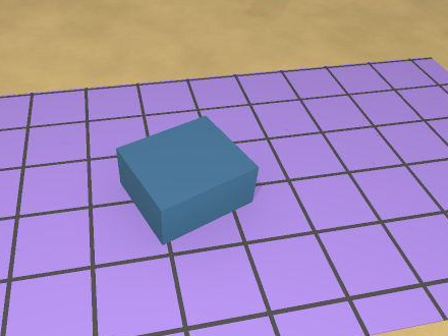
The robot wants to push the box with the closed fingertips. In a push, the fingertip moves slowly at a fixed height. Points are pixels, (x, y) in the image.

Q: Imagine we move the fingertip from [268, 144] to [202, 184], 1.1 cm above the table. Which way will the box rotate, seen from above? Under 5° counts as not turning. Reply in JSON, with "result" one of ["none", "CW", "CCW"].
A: {"result": "CW"}

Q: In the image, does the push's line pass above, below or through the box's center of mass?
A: Below it

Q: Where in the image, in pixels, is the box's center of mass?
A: [185, 175]

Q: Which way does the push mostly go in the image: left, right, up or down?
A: left
